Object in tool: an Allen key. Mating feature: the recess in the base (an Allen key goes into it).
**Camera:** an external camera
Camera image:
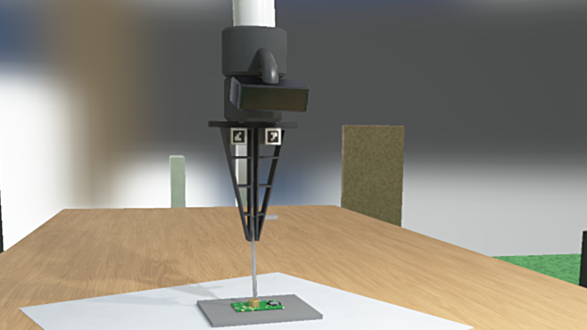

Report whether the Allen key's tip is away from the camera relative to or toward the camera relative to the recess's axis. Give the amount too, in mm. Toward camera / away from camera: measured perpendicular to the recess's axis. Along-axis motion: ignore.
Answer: Can't tell exactly from this view: somewhere between 7.0 mm toward and 12.0 mm away. A closer look or another angle would help.

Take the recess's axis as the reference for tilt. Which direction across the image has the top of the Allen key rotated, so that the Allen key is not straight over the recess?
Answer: Left

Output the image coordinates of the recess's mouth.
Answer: x=253, y=299

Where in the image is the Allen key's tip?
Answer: x=255, y=296

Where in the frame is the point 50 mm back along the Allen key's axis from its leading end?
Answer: x=253, y=248

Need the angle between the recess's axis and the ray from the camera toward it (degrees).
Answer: 76.1 degrees

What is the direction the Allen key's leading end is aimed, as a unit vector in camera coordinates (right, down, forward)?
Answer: [0.04, 0.99, 0.10]
